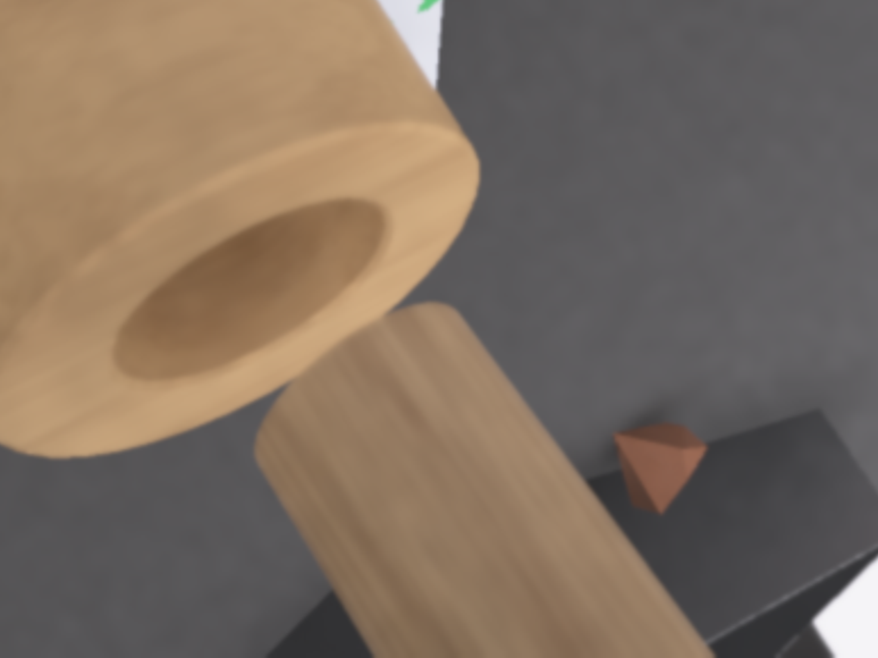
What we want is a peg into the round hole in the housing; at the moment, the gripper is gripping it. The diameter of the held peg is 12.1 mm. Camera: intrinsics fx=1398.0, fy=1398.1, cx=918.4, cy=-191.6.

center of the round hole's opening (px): [259, 294]
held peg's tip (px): [363, 388]
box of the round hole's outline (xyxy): [114, 202, 387, 386]
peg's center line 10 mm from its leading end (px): [459, 530]
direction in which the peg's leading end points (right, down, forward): [-0.69, -0.55, 0.47]
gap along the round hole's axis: 0.0094 m
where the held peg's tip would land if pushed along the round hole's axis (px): [291, 255]
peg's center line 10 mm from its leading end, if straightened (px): [449, 546]

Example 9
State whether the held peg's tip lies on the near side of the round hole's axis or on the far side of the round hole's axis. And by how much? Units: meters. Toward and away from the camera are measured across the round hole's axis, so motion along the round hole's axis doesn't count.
0.0025 m to the near side

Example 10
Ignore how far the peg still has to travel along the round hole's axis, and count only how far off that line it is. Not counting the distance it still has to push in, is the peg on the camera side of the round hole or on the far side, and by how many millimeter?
On the camera side, 2.5 mm.

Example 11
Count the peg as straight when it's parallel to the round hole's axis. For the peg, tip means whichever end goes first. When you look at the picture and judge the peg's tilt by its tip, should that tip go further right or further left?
The tip should go further right.

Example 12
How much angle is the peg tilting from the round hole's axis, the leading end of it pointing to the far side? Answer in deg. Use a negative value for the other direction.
6.2
